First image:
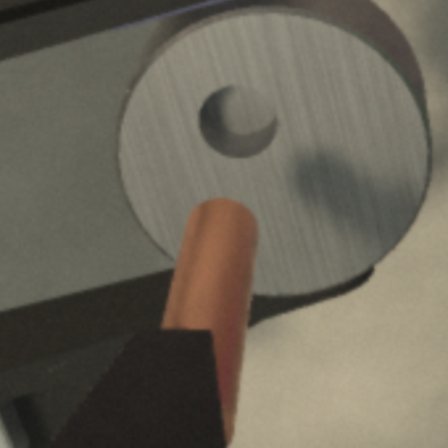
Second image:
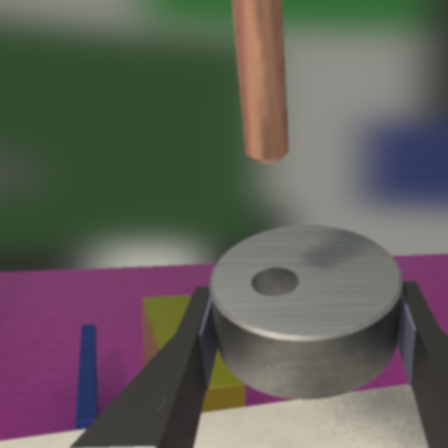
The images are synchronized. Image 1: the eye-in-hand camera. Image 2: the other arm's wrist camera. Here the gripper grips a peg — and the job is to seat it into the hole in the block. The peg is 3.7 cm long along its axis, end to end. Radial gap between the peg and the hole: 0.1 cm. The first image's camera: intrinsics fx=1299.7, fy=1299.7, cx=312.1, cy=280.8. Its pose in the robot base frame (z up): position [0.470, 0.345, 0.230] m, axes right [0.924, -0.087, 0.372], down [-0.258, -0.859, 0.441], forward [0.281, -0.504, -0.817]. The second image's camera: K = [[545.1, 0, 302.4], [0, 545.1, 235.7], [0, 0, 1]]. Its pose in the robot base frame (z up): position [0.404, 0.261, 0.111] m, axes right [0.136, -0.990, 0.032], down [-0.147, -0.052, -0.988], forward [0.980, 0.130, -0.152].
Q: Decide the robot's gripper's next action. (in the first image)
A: It's lined up and straight, so push it straight in.
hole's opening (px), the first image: x=237, y=122
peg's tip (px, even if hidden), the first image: x=223, y=225
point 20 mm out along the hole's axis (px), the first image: x=225, y=194
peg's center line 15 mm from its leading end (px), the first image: x=210, y=297
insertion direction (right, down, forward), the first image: [0.02, -0.51, 0.86]
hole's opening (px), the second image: x=275, y=281
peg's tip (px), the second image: x=267, y=157
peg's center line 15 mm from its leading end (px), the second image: x=261, y=74
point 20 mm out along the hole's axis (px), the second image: x=269, y=195
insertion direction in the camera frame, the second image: [0.02, 0.85, 0.53]
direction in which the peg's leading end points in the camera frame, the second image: [0.03, 0.85, 0.53]
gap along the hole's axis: 27.5 mm
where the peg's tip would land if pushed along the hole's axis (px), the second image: x=275, y=280
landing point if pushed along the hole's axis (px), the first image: x=241, y=122
